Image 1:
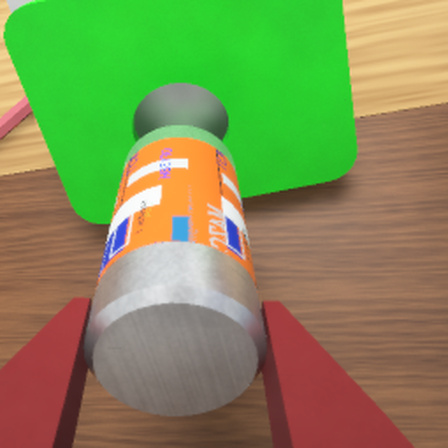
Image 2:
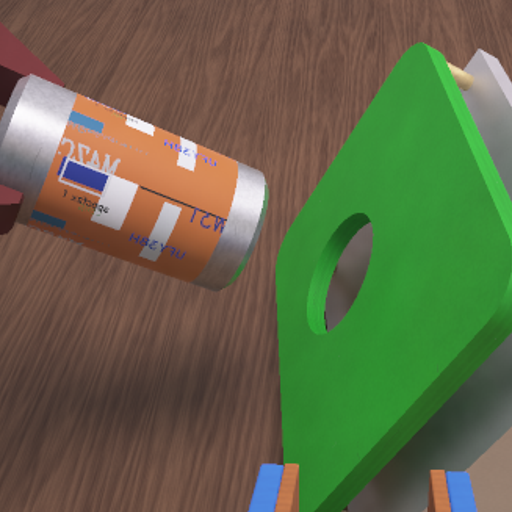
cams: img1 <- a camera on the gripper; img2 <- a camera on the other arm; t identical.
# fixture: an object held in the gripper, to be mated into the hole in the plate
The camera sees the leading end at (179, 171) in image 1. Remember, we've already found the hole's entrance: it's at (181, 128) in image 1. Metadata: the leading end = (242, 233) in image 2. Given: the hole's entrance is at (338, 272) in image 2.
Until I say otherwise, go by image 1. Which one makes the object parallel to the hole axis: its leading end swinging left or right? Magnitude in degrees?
0.5 degrees right

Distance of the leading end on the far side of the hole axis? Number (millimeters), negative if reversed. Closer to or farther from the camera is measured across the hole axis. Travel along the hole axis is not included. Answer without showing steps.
-0.9

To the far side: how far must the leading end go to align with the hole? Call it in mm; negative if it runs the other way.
0.9

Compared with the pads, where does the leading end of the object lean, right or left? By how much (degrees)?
0.0 degrees
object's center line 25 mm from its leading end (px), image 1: (178, 224)
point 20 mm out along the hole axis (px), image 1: (179, 156)
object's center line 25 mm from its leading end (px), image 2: (153, 199)
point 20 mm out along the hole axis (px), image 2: (274, 248)
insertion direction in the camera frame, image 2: [0.86, 0.34, 0.37]
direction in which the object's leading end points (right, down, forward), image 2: [0.86, 0.33, 0.38]
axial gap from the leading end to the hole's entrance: 30.0 mm
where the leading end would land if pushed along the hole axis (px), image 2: (339, 271)
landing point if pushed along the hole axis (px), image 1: (181, 126)
